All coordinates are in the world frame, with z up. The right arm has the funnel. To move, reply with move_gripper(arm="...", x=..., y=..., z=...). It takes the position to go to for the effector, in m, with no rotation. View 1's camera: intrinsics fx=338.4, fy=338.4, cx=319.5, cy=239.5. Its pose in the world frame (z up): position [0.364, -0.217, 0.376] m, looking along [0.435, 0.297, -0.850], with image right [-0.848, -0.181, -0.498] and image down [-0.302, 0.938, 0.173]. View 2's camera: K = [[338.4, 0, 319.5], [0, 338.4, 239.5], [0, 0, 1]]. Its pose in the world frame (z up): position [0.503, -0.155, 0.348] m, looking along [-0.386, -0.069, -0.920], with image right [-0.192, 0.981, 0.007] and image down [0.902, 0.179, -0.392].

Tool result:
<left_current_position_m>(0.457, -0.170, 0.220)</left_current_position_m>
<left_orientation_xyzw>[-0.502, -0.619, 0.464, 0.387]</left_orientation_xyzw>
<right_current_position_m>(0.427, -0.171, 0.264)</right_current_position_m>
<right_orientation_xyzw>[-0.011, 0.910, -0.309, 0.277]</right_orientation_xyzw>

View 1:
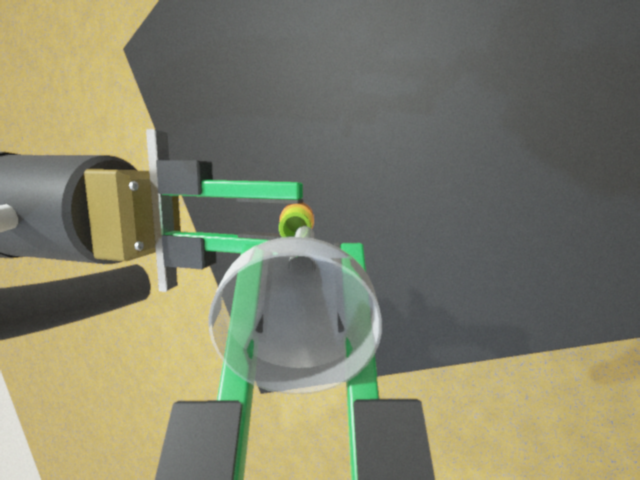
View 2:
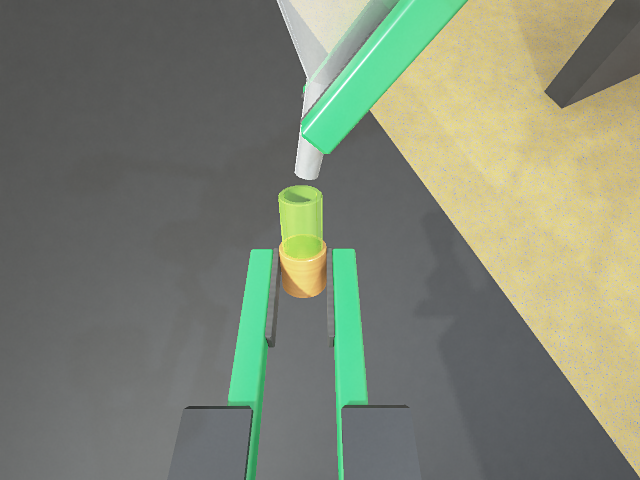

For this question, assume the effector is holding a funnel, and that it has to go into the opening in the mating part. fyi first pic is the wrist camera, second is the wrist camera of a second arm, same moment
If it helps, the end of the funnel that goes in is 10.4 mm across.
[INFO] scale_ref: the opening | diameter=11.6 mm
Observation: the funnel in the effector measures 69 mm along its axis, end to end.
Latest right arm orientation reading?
[-0.011, 0.910, -0.309, 0.277]

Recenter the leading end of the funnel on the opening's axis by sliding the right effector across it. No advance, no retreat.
move_gripper(arm="right", x=0.431, y=-0.172, z=0.266)
